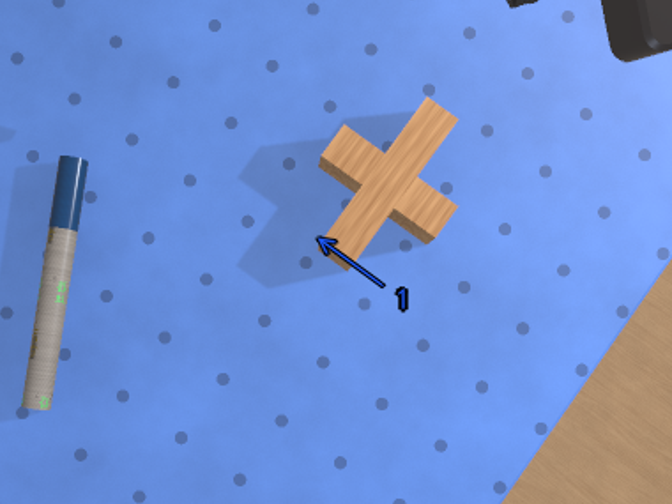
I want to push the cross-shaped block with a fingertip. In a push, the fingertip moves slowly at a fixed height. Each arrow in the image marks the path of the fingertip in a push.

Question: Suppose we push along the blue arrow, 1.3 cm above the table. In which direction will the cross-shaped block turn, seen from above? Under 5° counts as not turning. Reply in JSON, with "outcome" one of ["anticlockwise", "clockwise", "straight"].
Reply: {"outcome": "clockwise"}
